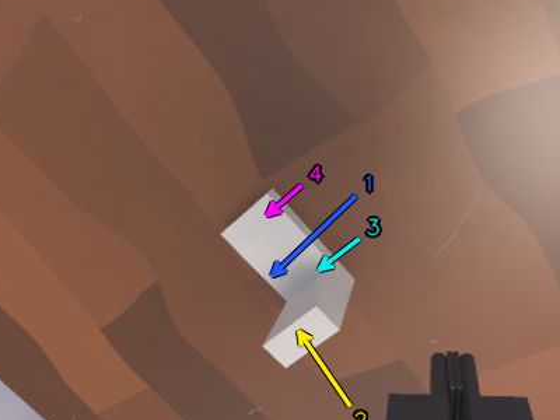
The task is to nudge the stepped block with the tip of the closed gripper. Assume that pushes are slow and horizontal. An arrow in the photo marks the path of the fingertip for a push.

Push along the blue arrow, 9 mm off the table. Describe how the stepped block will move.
It slides, and turns counterclockwise by about 50° (seen from above).
